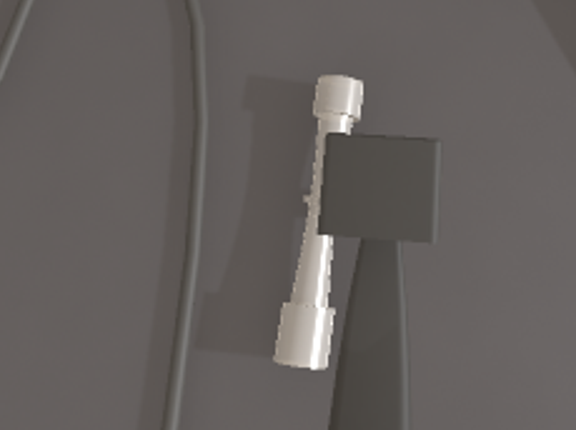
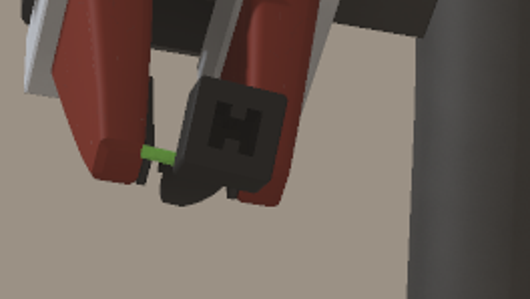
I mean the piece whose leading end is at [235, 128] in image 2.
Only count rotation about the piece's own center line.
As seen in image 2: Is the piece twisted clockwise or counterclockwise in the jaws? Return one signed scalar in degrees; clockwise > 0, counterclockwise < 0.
5

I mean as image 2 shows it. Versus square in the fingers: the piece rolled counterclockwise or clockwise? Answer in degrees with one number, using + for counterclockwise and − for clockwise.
-5
